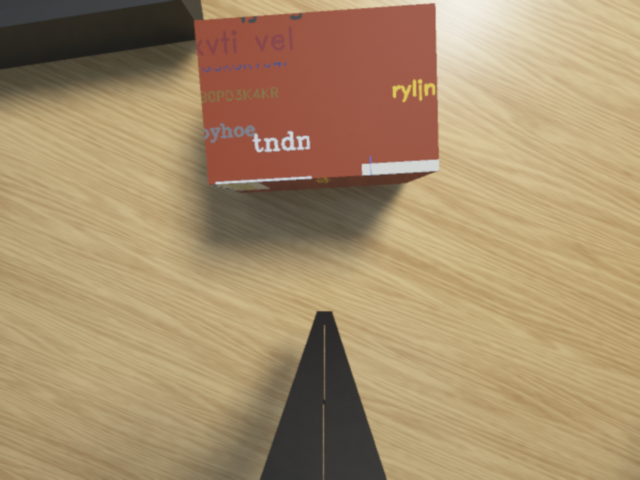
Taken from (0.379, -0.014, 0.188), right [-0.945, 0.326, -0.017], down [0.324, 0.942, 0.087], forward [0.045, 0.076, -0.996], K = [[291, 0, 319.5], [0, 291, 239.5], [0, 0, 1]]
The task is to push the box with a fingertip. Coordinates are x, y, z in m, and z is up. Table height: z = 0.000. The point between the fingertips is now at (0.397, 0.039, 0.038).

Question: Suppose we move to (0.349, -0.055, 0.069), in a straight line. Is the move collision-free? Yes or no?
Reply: Yes

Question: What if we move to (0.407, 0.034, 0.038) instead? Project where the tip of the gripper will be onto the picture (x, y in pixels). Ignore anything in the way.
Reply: (303, 317)

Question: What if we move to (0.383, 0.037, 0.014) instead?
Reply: (345, 296)

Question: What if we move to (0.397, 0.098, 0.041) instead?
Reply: (360, 424)

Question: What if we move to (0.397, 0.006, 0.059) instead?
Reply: (300, 269)

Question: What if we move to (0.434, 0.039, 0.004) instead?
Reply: (270, 319)
